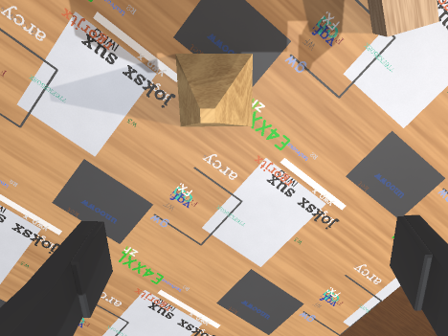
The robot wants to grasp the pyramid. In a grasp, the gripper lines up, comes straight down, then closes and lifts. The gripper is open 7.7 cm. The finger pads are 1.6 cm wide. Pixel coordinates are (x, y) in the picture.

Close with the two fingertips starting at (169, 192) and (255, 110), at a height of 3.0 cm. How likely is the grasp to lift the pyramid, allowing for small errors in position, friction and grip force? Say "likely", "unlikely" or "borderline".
unlikely
